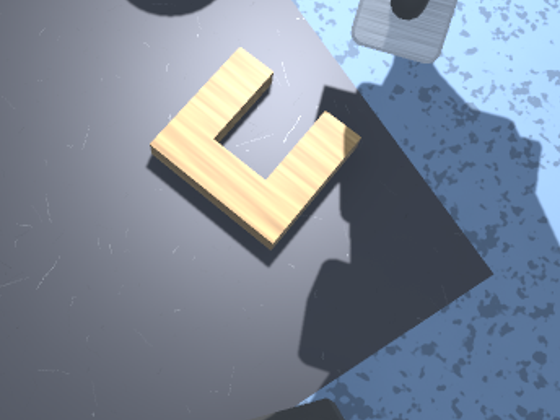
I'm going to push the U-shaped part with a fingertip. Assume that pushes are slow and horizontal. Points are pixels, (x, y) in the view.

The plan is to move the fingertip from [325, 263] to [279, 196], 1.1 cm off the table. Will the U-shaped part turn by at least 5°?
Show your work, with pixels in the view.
In the view, it goes mostly up.
The center of mass is at [249, 152].
The push's line passes through the center of mass.
Pushing up, through the center of mass, slides it with almost no turn.
Answer: No
